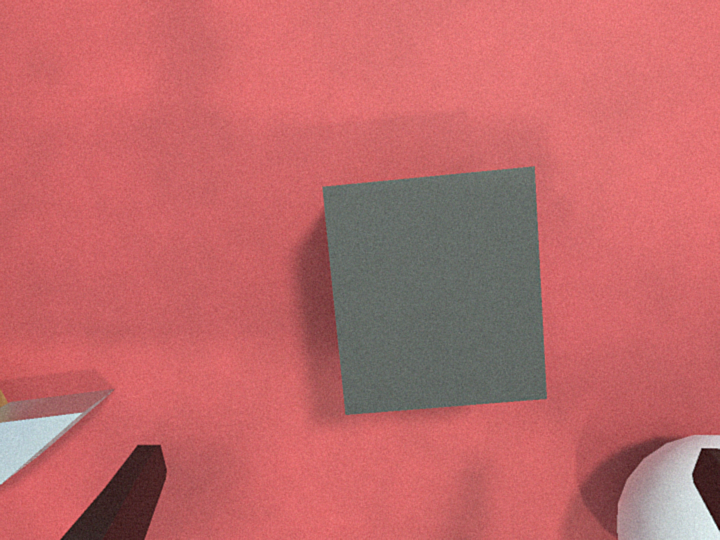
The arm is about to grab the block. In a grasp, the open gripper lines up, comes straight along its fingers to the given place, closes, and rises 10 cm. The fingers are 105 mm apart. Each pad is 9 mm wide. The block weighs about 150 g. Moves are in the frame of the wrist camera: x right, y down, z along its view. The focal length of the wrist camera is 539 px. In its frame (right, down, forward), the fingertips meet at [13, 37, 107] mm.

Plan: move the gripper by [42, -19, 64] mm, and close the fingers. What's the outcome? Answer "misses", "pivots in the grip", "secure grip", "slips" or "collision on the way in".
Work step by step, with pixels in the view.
Open fingertips: [368, 328] and [703, 328]
Their height above the table: 22 mm
Way in: a finger hits the block at [367, 403].
Answer: collision on the way in

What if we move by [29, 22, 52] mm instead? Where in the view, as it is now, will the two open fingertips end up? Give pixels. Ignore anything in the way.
[325, 468] and [684, 471]

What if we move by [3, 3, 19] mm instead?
[204, 442] and [655, 445]

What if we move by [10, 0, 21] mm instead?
[236, 425] and [682, 427]

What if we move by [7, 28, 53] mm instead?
[253, 489] and [610, 492]
